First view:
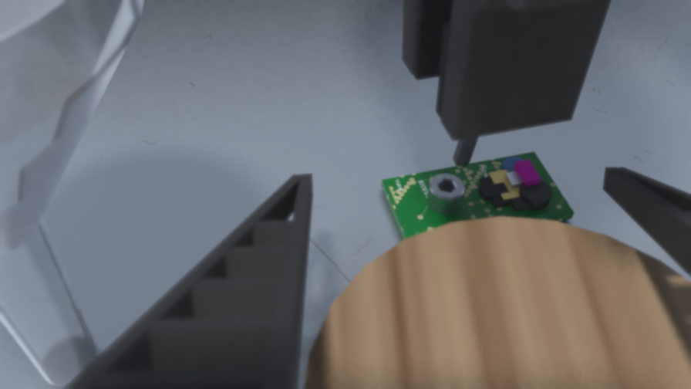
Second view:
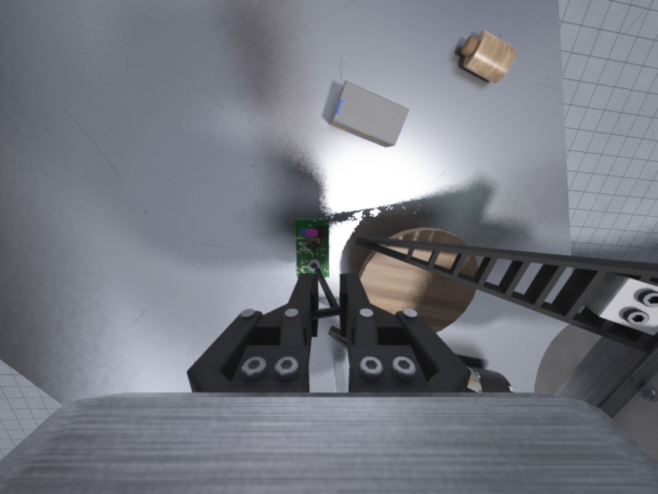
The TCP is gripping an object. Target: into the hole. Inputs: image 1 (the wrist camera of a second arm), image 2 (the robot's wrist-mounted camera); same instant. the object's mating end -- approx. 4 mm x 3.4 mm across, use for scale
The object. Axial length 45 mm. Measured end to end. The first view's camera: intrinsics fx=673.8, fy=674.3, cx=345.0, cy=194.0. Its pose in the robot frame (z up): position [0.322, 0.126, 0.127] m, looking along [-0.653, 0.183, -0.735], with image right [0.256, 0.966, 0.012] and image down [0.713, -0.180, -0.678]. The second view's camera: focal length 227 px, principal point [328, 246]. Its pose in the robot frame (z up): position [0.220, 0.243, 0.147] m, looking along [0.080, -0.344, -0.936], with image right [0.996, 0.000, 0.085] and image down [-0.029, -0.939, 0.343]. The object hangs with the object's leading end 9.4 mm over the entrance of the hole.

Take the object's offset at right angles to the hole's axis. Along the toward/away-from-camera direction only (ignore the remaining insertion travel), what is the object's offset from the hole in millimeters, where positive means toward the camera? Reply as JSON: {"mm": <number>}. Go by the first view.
{"mm": 0.8}

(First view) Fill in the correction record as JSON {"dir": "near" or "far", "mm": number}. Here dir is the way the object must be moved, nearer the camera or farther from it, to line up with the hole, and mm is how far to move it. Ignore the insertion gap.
{"dir": "far", "mm": 0.8}

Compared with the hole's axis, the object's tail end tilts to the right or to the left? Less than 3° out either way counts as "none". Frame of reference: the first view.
right

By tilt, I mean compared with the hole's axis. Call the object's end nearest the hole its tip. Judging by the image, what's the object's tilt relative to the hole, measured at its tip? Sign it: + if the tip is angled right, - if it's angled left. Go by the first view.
-5°

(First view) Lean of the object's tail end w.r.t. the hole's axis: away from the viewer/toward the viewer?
toward

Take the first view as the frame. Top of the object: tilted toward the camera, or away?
Toward
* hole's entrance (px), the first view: [447, 185]
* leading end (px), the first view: [460, 161]
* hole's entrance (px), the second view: [313, 265]
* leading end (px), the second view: [317, 269]
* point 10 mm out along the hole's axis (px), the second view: [314, 272]
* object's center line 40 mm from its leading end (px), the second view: [334, 306]
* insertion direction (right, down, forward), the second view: [-0.08, -0.34, 0.94]
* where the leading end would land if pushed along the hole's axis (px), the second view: [316, 263]
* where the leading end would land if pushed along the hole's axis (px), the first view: [455, 189]

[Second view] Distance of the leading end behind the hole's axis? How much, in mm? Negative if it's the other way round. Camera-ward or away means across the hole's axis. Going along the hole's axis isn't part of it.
-1.4

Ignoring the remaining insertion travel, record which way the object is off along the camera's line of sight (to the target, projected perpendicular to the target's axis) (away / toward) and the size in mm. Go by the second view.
Toward, 1.4 mm
